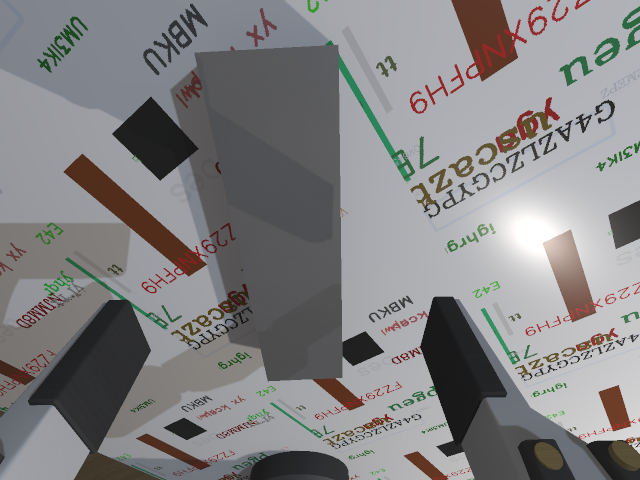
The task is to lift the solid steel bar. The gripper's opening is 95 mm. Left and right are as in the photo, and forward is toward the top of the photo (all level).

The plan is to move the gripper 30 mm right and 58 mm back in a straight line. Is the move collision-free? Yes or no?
Yes
